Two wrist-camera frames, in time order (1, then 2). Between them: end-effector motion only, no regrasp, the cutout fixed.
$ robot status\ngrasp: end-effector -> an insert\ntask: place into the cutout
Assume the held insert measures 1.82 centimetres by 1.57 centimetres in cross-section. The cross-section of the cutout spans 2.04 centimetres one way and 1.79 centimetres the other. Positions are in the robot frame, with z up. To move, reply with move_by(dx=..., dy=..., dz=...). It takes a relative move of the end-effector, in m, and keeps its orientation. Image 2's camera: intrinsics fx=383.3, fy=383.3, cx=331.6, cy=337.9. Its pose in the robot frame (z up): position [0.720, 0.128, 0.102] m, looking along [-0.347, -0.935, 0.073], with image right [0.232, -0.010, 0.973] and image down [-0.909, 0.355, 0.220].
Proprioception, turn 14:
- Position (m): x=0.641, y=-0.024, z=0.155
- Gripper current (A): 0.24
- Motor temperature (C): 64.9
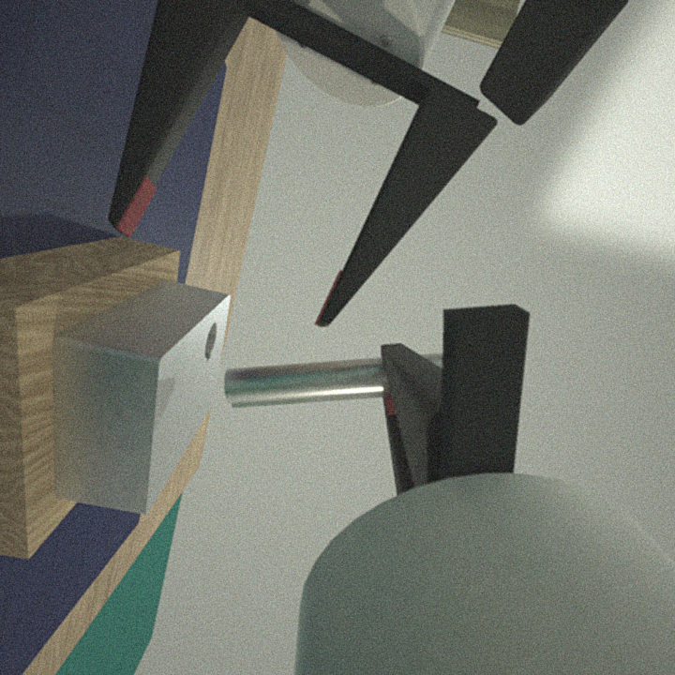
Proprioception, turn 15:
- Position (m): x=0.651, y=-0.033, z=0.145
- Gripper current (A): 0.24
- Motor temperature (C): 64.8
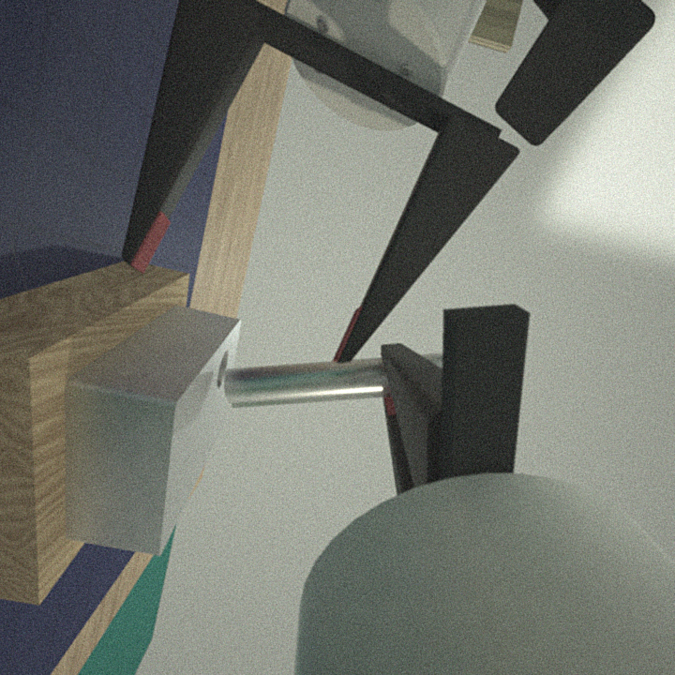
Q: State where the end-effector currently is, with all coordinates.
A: x=0.651, y=-0.033, z=0.145
